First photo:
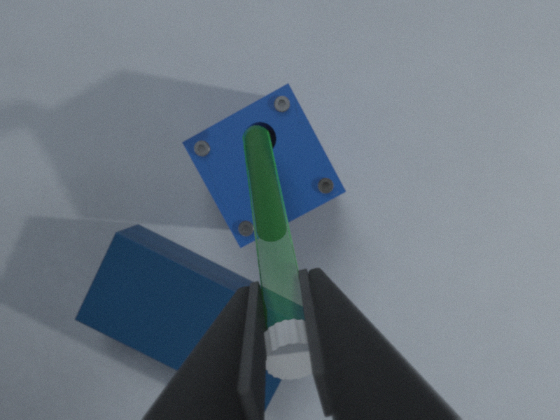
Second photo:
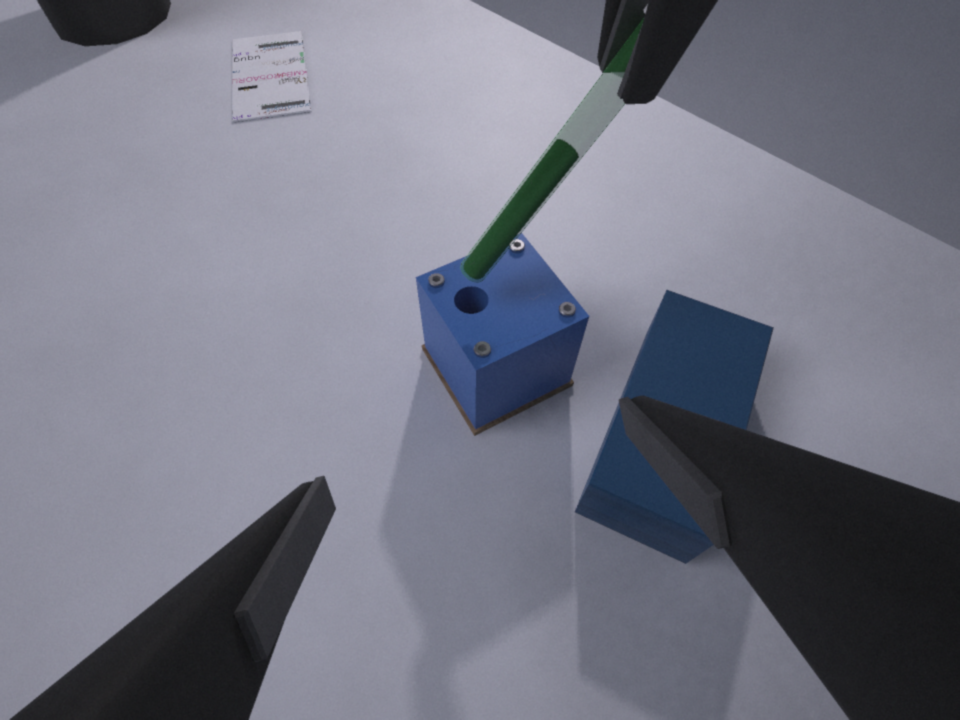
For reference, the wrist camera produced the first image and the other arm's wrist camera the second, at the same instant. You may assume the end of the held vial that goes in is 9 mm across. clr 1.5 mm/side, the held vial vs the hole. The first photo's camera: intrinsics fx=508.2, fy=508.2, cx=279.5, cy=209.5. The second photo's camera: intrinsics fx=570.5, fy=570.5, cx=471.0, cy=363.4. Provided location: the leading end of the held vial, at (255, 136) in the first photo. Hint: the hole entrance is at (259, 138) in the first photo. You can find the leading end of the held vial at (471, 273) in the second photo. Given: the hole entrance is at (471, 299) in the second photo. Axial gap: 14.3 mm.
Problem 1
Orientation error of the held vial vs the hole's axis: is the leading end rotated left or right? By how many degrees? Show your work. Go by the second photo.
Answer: Leading end at (471, 273)
50 mm back along its center line: (568, 147)
If it were straight, that would be at (470, 140)
The difference has a component of 102.1 px right
At about 3.91 px/mm, that's 102.1 / 3.91 = 26.1 mm
Its back end leans asin(26.1 / 50) = 31° that way, so its leading end points left
Final answer: 31° left
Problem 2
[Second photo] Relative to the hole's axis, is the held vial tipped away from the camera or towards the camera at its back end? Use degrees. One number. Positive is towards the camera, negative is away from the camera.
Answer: -10
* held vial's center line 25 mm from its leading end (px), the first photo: (262, 177)
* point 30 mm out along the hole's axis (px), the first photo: (252, 133)
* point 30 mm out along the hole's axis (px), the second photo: (470, 238)
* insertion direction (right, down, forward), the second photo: [0.00, 0.52, 0.86]
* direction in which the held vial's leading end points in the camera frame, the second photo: [-0.52, 0.57, 0.64]
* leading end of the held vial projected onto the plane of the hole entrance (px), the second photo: (471, 300)
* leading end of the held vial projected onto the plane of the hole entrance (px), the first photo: (259, 138)
